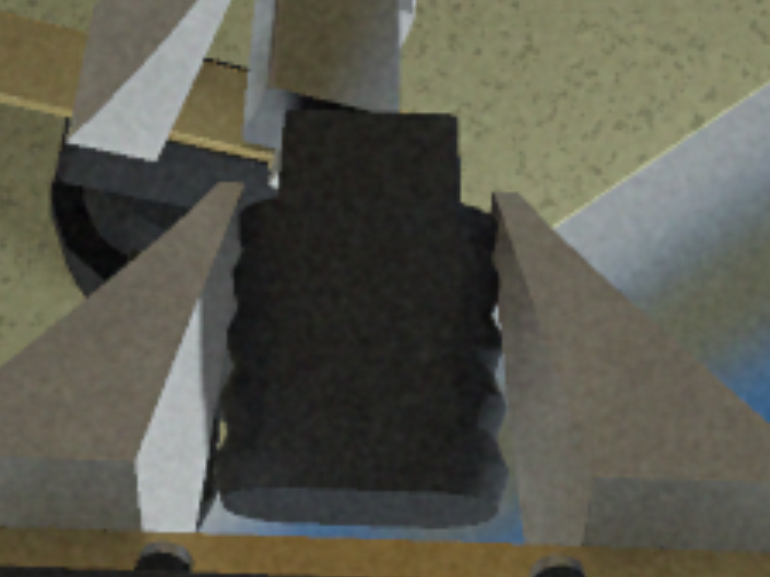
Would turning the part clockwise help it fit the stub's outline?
Yes.
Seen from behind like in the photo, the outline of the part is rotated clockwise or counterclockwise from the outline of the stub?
counterclockwise
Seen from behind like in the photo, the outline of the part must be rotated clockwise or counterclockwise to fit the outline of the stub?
clockwise
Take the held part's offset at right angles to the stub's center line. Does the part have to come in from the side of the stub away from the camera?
Yes
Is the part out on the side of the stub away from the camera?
Yes
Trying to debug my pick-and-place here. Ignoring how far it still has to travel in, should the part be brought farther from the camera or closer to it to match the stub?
Closer
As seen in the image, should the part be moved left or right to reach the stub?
Left
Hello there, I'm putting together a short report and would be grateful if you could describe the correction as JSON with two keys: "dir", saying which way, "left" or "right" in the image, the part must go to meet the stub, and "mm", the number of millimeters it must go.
{"dir": "left", "mm": 8.5}
